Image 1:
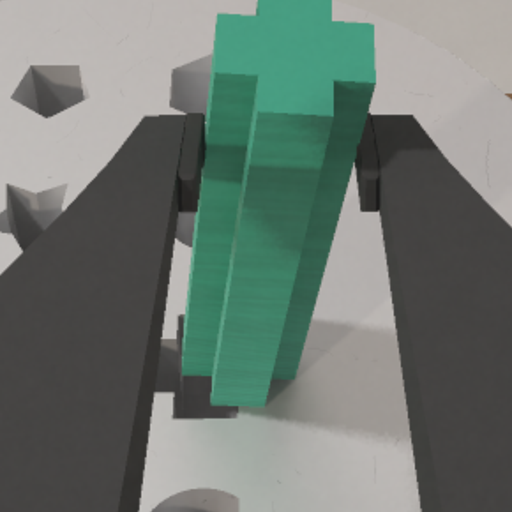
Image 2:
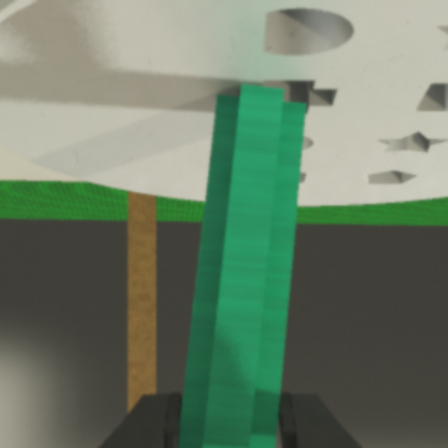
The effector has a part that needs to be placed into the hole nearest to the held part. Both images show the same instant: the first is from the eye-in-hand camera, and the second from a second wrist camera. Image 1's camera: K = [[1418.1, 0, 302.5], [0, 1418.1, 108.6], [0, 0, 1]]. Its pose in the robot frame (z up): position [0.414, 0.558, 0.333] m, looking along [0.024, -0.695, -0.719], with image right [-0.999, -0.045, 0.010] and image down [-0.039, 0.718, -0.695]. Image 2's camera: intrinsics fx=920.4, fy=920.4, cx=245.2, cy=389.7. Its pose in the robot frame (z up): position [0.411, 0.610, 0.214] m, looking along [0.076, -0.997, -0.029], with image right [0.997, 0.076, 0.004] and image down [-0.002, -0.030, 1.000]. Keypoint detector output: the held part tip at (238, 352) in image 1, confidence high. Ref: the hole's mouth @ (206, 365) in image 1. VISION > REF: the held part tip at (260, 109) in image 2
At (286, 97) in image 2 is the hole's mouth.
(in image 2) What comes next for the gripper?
Tilt the part's tail end 5° to the right and 10° away from the viewer, pivoting on its tip. Move the part 4.8 mm to the right. Then push it straight in.
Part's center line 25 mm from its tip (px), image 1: (253, 274)
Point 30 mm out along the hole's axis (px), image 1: (198, 238)
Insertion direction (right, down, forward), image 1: [-0.01, 0.70, 0.72]
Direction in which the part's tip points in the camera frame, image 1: [-0.12, 0.56, 0.82]
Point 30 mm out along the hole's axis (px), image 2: (287, 255)
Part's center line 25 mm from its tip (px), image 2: (248, 233)
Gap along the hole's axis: 2.0 mm
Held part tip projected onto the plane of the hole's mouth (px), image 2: (260, 99)
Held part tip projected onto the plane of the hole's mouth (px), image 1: (239, 360)
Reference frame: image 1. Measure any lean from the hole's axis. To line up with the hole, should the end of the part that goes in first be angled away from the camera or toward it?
toward
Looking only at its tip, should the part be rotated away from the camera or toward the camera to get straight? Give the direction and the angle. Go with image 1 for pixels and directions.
Toward the camera, 10°
